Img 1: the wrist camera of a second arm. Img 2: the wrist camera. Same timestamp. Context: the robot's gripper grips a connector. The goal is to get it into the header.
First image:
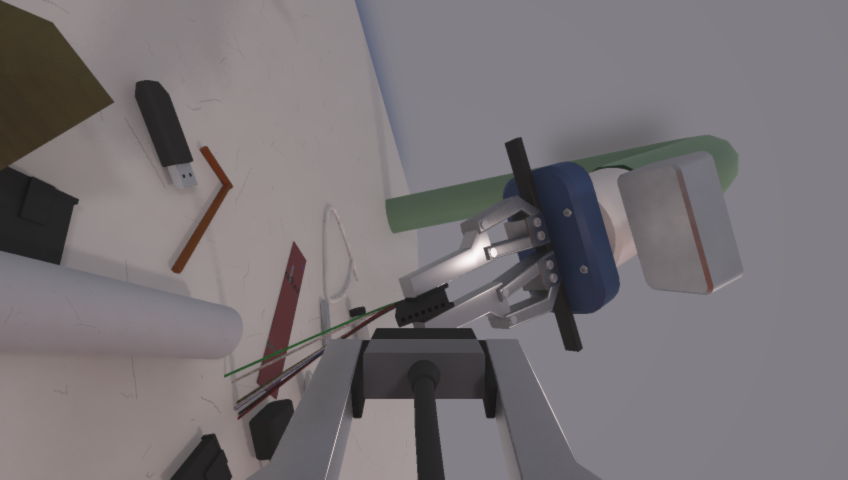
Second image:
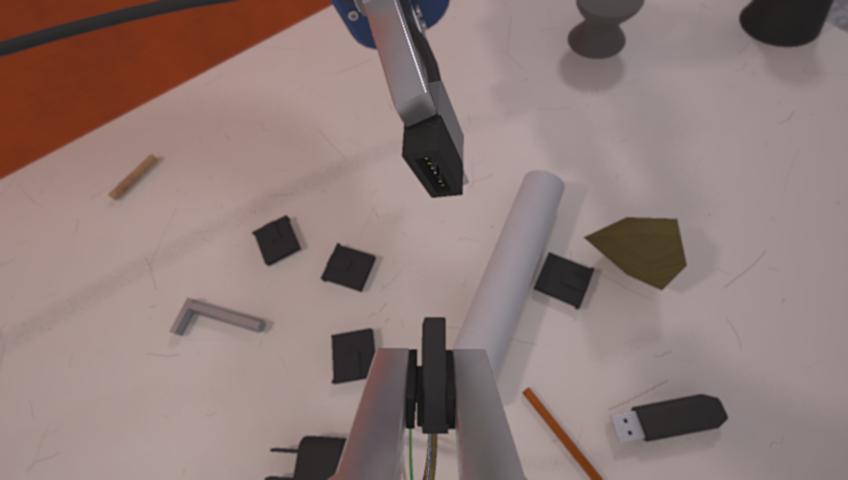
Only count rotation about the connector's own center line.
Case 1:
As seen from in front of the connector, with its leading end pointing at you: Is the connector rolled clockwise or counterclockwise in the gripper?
counterclockwise
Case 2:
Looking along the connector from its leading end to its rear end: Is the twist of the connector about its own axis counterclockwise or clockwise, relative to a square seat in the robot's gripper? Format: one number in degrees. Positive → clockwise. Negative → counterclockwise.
-2.8
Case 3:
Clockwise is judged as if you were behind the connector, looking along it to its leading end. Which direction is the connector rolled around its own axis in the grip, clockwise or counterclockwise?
clockwise
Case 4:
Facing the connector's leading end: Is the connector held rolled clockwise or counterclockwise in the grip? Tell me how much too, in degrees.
2.8° counterclockwise
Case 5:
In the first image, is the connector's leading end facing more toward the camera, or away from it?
toward
